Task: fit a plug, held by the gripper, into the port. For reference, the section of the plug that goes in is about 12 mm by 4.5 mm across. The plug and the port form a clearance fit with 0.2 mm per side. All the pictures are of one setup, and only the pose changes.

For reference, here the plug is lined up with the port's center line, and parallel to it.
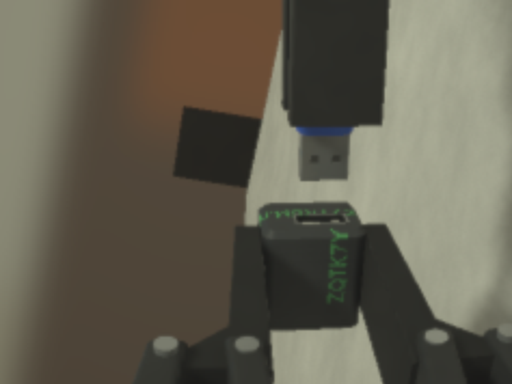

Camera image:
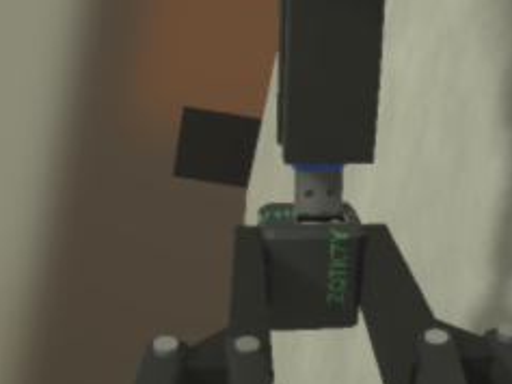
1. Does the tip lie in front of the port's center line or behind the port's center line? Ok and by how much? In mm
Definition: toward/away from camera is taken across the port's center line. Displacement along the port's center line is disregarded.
behind, 2.0 mm

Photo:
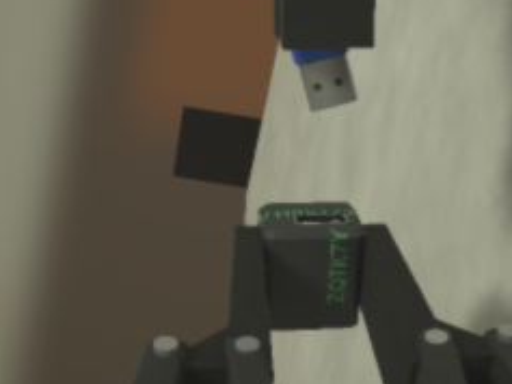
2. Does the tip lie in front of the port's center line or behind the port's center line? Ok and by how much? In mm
behind, 4.8 mm

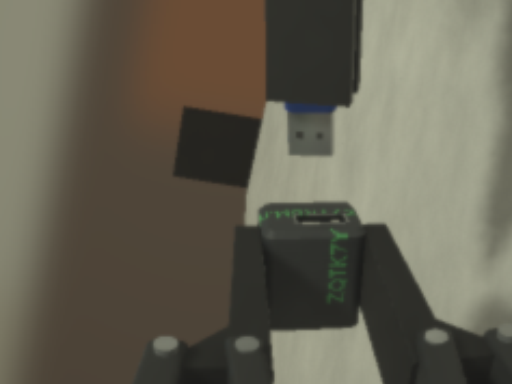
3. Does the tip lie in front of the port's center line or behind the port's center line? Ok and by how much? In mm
behind, 14.6 mm

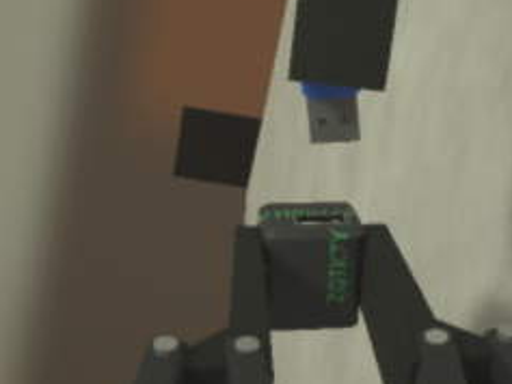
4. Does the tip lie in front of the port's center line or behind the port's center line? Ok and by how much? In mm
in front, 2.3 mm

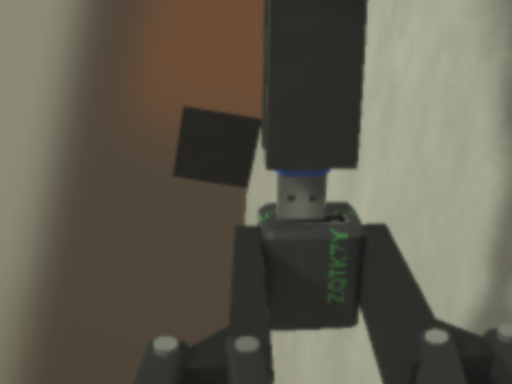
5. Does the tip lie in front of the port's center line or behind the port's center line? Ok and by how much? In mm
in front, 0.7 mm

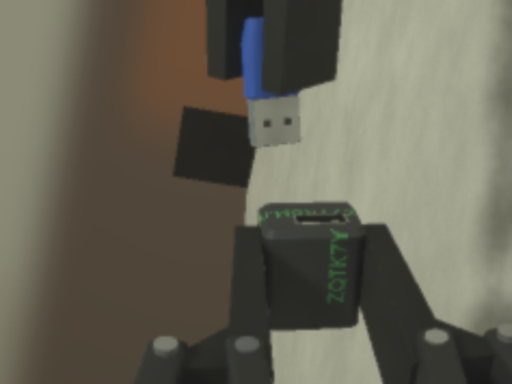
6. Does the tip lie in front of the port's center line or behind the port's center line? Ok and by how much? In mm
behind, 3.5 mm
